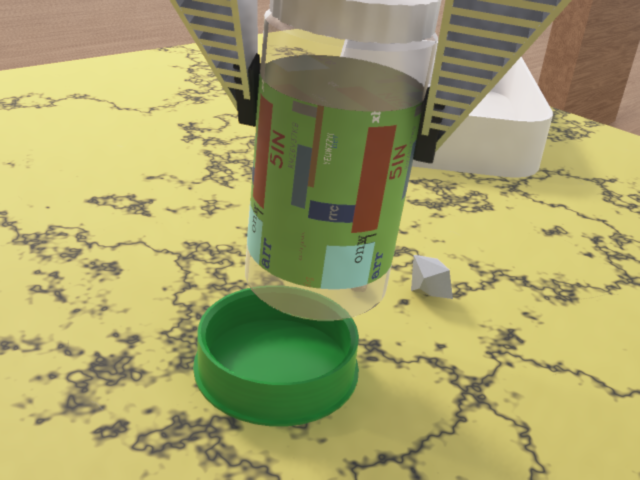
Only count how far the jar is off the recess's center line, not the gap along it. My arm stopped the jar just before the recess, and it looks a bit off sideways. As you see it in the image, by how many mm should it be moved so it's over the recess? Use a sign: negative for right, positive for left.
+14.4 mm

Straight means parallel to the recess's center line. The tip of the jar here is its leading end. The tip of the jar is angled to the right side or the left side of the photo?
It is angled to the left side.

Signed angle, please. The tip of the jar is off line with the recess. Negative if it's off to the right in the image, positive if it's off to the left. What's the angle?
2.4°

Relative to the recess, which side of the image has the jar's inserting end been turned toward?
Left

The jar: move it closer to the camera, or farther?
Closer
